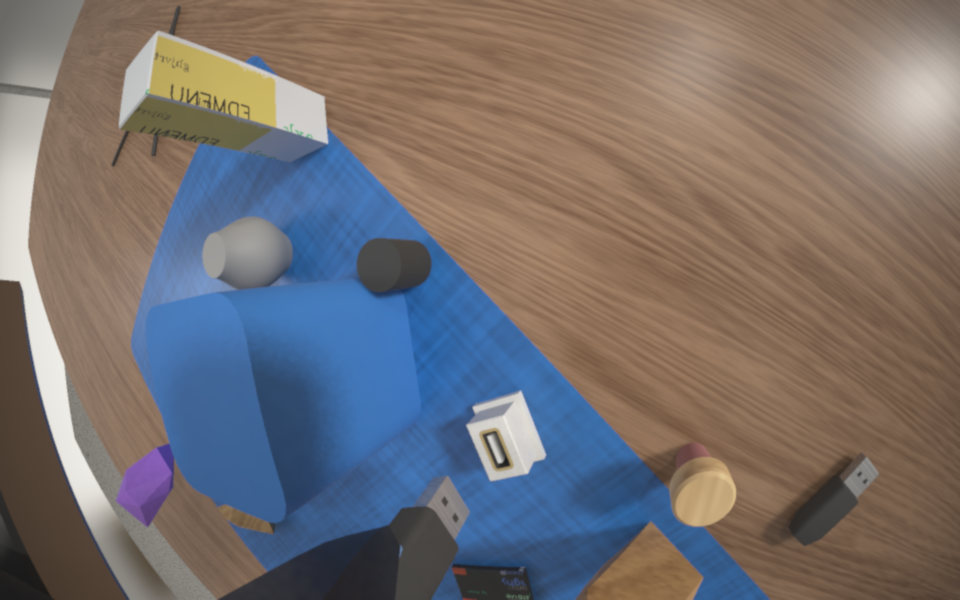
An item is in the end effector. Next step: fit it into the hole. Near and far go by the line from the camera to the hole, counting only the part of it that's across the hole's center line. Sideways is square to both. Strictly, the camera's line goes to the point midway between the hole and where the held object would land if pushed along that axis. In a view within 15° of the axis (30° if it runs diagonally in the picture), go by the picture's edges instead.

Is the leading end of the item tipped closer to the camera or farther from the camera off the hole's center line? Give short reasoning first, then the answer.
If it were straight, the item would be seen about 41° from end-on
It's seen about 50° from end-on
Its tail end leans 50 - 41 = 9° farther from the camera, so its leading end points closer to the camera
Final answer: Closer

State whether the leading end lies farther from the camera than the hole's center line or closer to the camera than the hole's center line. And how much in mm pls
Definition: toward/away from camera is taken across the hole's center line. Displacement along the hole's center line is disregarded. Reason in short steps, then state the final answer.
Leading end at (451, 494), hole at (496, 450)
Gap along the axis ≈ 31.2 mm
Pushed straight in, it lands at (492, 442)
Its miss has a component of 4.3 px closer to the camera
Scale that way ≈ 2.77 px/mm
Offset = 4.3 / 2.77 = 1.6 mm
Final answer: Closer, 1.6 mm

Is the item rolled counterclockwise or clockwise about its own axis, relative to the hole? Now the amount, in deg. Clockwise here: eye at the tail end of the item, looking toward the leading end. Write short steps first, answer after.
Across its leading end, its midline runs from (440, 475) to (463, 512)
Matched to the hole, that would run from (440, 475) to (463, 512)
So it's rolled about 0°
Final answer: 0°

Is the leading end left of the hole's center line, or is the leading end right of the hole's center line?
Left

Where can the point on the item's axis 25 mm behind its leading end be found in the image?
(402, 571)

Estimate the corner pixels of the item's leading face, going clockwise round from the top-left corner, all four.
(432, 476), (448, 474), (470, 511), (455, 513)

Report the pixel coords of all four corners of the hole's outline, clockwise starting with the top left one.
(481, 434), (496, 430), (511, 465), (496, 469)

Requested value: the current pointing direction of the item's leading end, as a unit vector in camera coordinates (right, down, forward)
[0.34, -0.28, 0.90]

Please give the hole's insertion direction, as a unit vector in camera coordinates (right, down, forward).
[0.34, -0.10, 0.94]

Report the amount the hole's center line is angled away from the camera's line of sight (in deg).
32°

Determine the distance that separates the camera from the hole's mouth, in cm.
12.6 cm
